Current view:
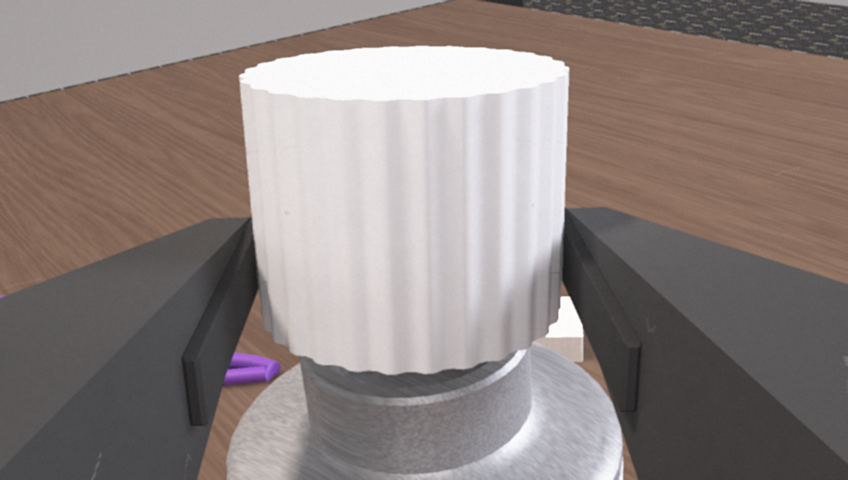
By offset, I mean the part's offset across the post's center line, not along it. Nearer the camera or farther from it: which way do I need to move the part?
Farther from it.

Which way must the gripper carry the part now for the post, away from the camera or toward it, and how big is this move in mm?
Away from the camera, 5 mm.

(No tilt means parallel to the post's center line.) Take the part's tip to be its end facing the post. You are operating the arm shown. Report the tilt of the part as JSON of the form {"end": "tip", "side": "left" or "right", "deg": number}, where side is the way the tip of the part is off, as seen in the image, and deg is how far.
{"end": "tip", "side": "left", "deg": 4}

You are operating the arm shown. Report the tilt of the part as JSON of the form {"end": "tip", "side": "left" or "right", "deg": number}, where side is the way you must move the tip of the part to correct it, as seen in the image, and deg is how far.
{"end": "tip", "side": "right", "deg": 4}

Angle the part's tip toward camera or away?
away

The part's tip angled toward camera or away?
toward

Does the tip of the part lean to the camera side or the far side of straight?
It leans to the camera side, by 5°.
